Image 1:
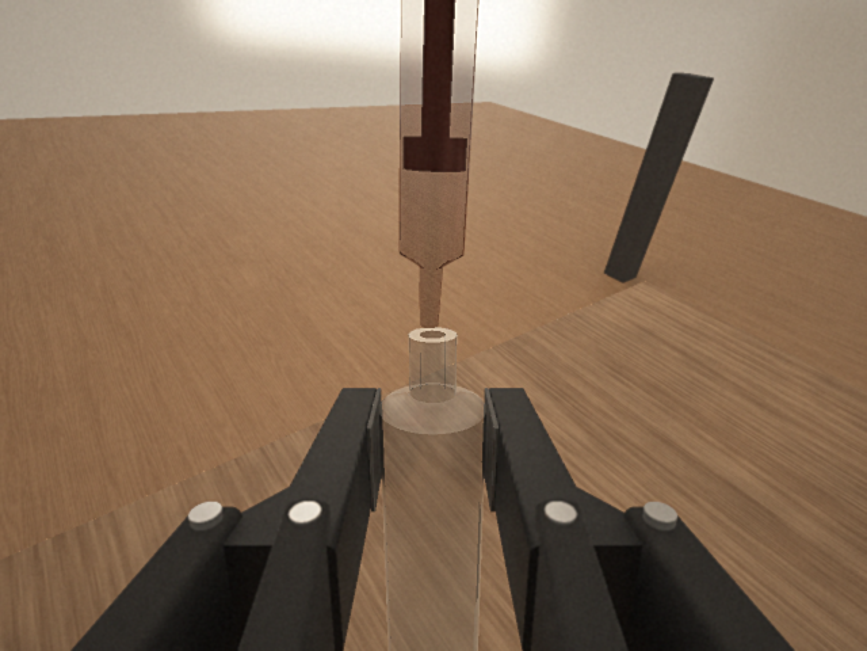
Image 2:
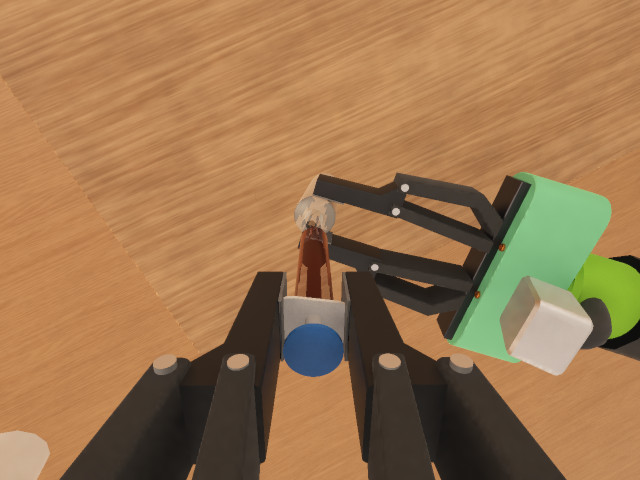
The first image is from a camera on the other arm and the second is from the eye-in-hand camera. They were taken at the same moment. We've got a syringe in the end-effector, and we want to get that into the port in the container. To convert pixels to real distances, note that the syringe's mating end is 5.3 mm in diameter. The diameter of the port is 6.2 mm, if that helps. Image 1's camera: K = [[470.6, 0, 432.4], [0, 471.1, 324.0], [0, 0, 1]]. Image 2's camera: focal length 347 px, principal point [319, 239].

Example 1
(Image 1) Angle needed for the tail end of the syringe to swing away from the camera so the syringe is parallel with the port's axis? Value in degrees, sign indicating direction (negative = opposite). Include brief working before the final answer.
If it were straight, the syringe would be seen about 73° from end-on
It's seen about 67° from end-on
Its tail end leans 73 - 67 = 6° nearer to the camera, so its tip points further from the camera
Final answer: 6

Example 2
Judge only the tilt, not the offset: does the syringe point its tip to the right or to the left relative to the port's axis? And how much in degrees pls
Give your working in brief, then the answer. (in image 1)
Tip at [429, 324]
50 mm back along its center line: [437, 79]
If it were straight, that would be at [428, 83]
The difference has a component of 8.9 px to the right
At about 5.18 px/mm, that's 8.9 / 5.18 = 1.7 mm
Its tail end leans asin(1.7 / 50) = 2° that way, so its tip points to the left
Final answer: left, 2 degrees

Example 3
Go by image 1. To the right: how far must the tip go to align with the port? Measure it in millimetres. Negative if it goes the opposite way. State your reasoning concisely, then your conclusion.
Tip at [429, 324], port at [432, 334]
Gap along the axis ≈ 3.1 mm
Pushed straight in, it lands at [429, 337]
Its miss has a component of 3.6 px to the left
Scale that way ≈ 4.29 px/mm
Offset = 3.6 / 4.29 = 0.8 mm
Final answer: 0.8

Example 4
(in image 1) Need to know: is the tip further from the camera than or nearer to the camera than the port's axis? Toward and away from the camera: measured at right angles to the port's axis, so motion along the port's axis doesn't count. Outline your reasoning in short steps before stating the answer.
Image 1: tip at [429, 324], port at [432, 334]
Image 2: tip at [314, 229], port at [311, 225]
Let g be the gap along the axis, d the offset away from image 1's camera, and s the offset to the right in image 1
s ≈ -0.8 mm
In image 1 it looks 2.2 mm out along the axis: 0.95 g + 0.31 d = 2.2
In image 2 it looks 2.3 mm across the axis (right is positive): -1.0 d - 0.07 s = 2.3
Solving: g = 3.0 mm, d = -2.2 mm
Final answer: nearer
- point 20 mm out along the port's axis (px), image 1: [432, 249]
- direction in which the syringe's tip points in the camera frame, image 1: [-0.03, 0.92, 0.38]
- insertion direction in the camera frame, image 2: [0.09, -0.34, 0.93]
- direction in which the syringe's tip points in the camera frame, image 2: [-0.01, -0.34, 0.94]
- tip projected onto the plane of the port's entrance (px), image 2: [314, 227]

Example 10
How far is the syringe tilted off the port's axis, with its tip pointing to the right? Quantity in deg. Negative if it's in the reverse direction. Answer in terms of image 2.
-6

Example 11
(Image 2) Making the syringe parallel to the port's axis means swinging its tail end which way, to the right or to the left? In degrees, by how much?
left, 6 degrees
